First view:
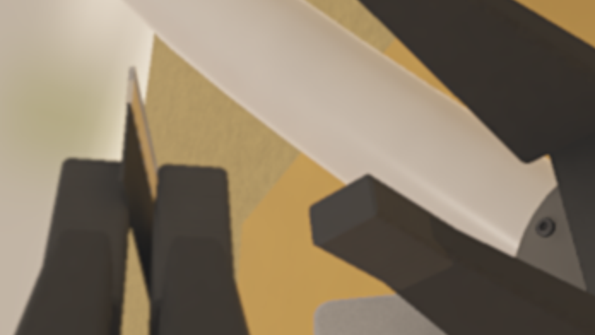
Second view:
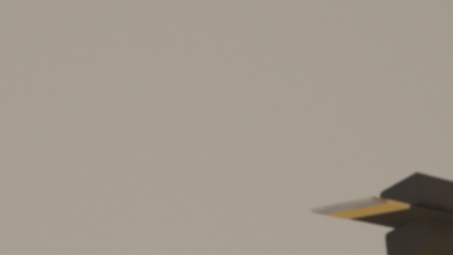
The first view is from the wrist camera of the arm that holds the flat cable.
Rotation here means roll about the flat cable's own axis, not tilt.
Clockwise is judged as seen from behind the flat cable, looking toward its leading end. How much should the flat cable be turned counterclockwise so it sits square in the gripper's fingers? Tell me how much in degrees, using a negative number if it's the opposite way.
-14
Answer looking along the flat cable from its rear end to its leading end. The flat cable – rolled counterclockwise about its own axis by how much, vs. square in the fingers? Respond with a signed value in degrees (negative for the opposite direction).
14
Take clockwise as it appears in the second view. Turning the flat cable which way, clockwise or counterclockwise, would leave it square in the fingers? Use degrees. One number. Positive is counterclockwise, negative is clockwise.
14
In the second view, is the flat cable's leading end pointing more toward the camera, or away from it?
Toward
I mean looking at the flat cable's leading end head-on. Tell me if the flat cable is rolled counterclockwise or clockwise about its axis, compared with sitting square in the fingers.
Clockwise
